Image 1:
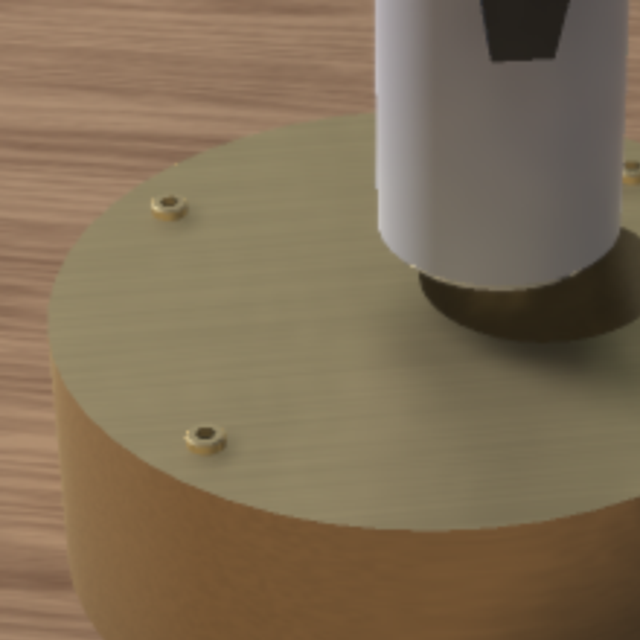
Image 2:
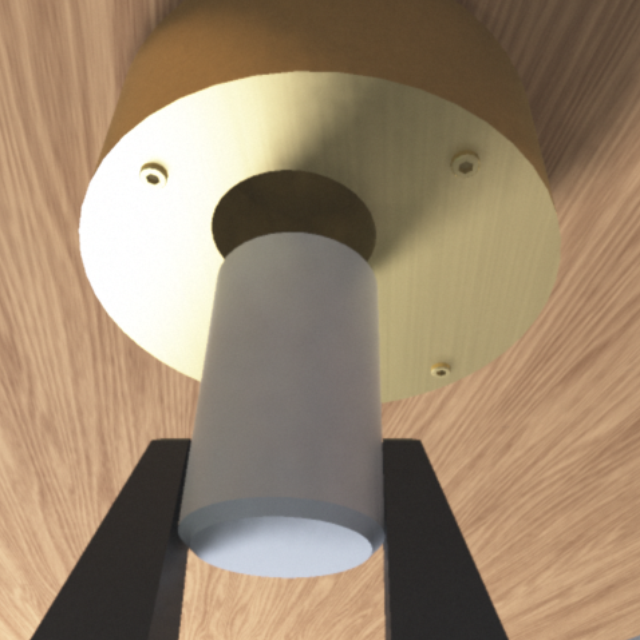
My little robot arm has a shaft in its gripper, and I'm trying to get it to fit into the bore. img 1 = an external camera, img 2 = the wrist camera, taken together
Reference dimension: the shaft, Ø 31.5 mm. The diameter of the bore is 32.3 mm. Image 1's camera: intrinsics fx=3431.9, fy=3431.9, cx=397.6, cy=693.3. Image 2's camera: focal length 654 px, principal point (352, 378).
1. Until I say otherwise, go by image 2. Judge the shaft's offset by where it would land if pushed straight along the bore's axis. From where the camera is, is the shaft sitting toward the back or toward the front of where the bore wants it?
back
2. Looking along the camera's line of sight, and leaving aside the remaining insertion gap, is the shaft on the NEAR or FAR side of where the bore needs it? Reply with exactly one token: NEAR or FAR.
FAR
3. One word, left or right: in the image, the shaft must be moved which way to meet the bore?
left
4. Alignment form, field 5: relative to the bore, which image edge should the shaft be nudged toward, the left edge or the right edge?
Left edge
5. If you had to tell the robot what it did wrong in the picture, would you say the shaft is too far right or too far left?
I'd say it's too far right.
